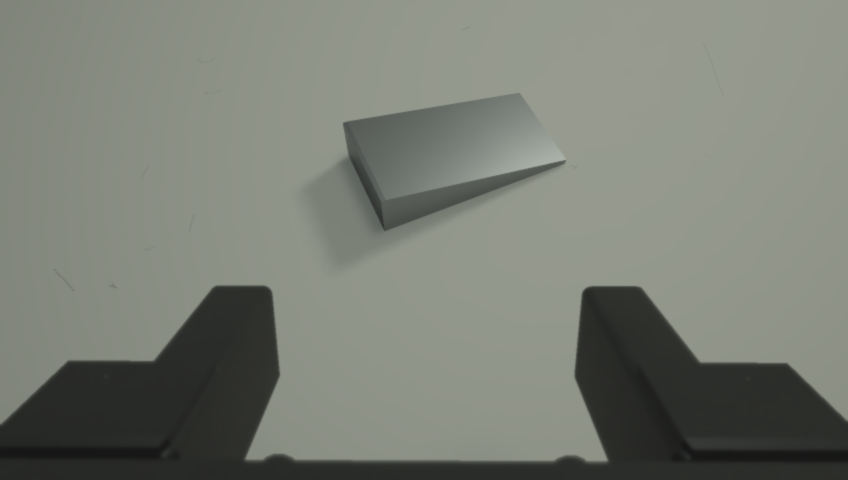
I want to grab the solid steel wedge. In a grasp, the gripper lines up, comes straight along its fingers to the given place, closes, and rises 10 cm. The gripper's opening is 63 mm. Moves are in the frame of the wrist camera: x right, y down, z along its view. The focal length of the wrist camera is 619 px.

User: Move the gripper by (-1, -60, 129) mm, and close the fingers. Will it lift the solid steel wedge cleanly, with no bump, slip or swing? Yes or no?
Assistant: No
